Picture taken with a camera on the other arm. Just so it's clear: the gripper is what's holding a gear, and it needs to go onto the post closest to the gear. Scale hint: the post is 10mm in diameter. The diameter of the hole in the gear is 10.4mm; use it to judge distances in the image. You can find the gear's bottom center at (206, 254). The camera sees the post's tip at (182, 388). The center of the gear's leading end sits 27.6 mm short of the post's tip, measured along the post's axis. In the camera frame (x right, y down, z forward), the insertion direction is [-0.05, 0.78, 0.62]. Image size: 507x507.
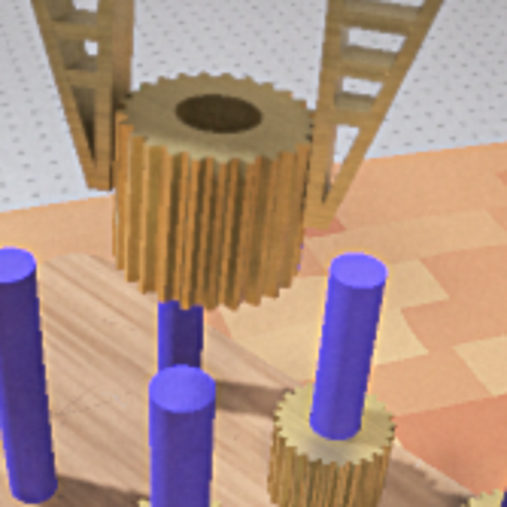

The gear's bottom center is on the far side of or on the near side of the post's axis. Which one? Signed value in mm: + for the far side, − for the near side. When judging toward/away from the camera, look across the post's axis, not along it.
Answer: -4.4
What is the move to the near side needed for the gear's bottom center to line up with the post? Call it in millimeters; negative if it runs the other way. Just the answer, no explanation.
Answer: -4.4
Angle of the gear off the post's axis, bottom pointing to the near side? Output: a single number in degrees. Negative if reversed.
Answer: 1.7
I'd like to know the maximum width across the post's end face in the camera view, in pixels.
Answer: 67 px
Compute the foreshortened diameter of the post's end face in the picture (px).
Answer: 46 px
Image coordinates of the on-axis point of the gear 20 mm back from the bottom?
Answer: (218, 113)
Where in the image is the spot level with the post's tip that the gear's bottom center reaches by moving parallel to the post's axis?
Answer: (200, 410)
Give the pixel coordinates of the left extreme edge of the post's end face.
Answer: (148, 387)
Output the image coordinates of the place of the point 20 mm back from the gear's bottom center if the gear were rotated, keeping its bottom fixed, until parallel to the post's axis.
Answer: (212, 115)
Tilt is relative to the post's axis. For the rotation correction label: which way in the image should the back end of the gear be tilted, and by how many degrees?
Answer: Left, 2.2°
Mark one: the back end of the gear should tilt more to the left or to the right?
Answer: left
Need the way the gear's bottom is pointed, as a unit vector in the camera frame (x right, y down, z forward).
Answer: [-0.09, 0.80, 0.59]
